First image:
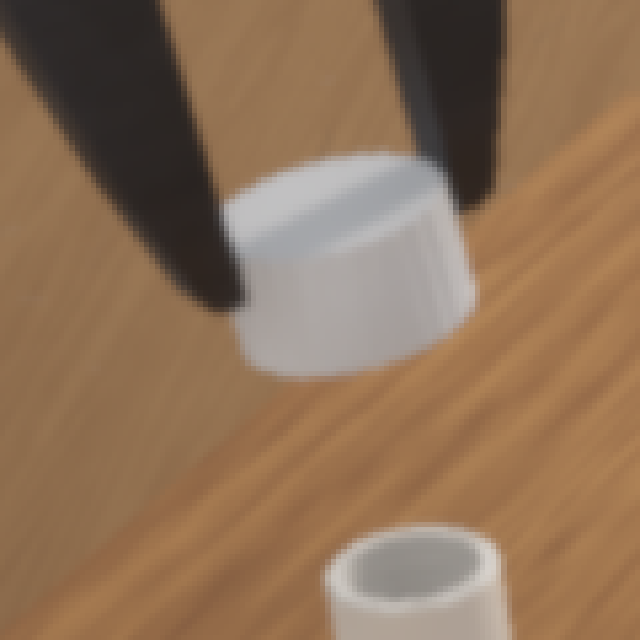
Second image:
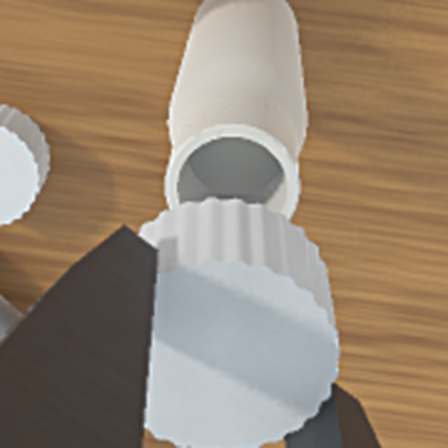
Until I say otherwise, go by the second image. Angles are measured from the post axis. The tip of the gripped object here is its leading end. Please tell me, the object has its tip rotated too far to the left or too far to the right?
Too far to the left.
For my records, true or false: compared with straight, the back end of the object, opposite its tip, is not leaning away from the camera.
False
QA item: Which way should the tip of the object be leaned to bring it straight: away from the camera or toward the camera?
The tip should be leaned 6° away from the camera.
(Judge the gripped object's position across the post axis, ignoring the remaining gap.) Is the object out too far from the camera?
Yes
